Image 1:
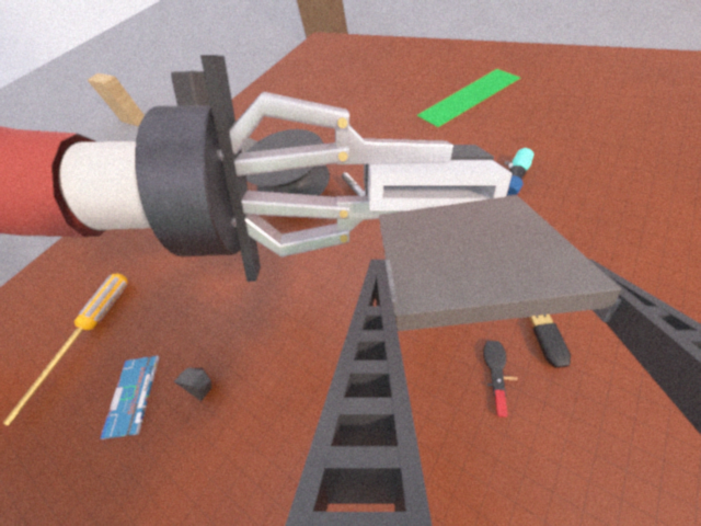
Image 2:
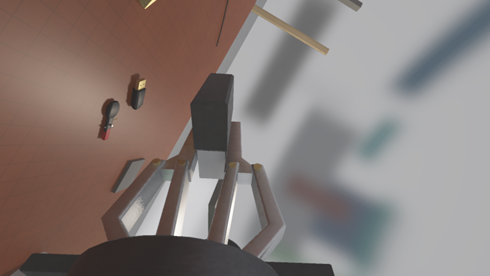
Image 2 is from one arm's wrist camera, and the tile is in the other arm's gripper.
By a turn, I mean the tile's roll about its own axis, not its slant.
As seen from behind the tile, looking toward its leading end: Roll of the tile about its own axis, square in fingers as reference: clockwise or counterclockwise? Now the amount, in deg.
Counterclockwise, 9°
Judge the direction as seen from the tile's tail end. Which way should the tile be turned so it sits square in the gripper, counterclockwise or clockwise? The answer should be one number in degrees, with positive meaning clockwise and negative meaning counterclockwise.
9
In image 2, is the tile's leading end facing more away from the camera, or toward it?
Toward
